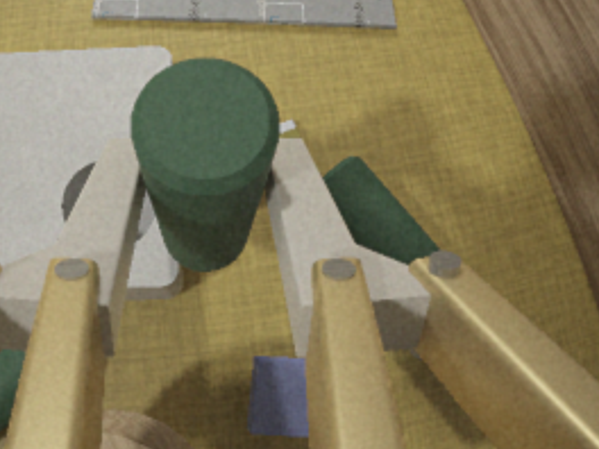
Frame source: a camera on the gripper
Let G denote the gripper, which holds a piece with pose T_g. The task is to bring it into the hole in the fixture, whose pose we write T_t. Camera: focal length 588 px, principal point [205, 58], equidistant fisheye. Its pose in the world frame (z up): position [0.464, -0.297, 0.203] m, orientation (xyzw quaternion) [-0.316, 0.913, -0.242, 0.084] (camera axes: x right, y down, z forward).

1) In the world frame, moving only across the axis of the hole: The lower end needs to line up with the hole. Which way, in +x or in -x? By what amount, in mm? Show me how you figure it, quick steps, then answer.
Move right ≈ -28.8 mm, along [-0.79, -0.62, 0.00]
Move down in the image ≈ -8.5 mm, along [-0.62, 0.79, 0.00]
x: -28.8 × -0.79 + -8.5 × -0.62 = 28.0 mm
Answer: 28.0 mm +x
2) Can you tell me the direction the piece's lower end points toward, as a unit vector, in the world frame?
[0.00, 0.00, -1.00]
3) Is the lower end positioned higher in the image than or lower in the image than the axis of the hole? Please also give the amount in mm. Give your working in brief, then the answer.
Lower end at [205, 231], hole at [108, 204]
Gap along the axis ≈ 2.3 mm
Pushed straight in, it lands at [205, 233]
Its miss has a component of 27.7 px down in the image
Scale that way ≈ 3.26 px/mm
Offset = 27.7 / 3.26 = 8.5 mm
Answer: 8.5 mm lower
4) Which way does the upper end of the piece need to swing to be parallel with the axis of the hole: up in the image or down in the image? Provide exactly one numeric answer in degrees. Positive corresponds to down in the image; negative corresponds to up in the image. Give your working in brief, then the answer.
Lower end at [205, 231]
50 mm back along its center line: [205, 178]
If it were straight, that would be at [205, 178]
The difference has a component of 0.0 px up in the image
At about 4.55 px/mm, that's 0.0 / 4.55 = 0.0 mm
Its upper end leans asin(0.0 / 50) = 0° that way
Answer: 0
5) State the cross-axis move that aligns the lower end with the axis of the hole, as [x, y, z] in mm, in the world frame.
[27.9, 11.1, 0.0]
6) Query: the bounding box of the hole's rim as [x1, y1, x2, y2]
[61, 159, 156, 250]
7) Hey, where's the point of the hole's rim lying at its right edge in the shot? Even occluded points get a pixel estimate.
[156, 205]
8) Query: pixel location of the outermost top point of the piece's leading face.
[205, 197]
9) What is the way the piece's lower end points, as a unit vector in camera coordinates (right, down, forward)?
[0.00, 0.50, 0.87]
